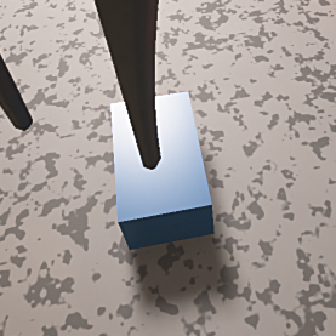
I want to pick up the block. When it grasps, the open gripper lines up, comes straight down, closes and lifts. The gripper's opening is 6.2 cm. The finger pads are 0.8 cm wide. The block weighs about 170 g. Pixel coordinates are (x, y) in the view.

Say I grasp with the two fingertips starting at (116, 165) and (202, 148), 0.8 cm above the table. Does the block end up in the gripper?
Yes
